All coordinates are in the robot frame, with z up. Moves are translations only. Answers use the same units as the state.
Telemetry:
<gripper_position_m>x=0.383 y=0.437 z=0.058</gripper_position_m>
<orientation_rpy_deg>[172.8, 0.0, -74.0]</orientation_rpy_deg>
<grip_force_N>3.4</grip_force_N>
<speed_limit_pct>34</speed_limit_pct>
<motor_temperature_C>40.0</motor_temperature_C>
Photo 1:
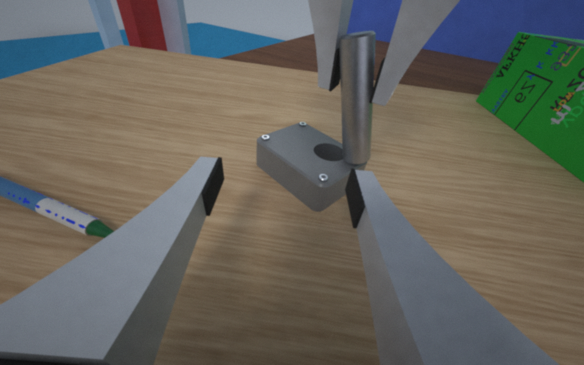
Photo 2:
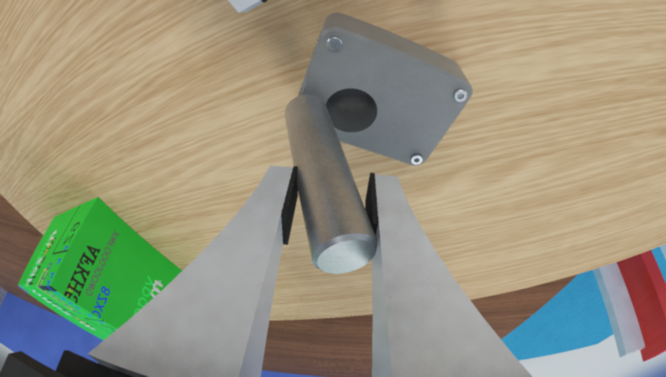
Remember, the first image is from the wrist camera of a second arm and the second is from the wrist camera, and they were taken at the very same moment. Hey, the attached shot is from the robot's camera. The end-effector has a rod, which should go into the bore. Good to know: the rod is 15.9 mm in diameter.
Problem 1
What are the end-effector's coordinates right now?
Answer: x=0.383 y=0.437 z=0.058
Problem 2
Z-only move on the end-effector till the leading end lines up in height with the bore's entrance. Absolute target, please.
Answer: x=0.383 y=0.437 z=0.055
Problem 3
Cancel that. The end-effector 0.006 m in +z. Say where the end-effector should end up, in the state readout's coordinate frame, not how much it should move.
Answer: x=0.383 y=0.437 z=0.064
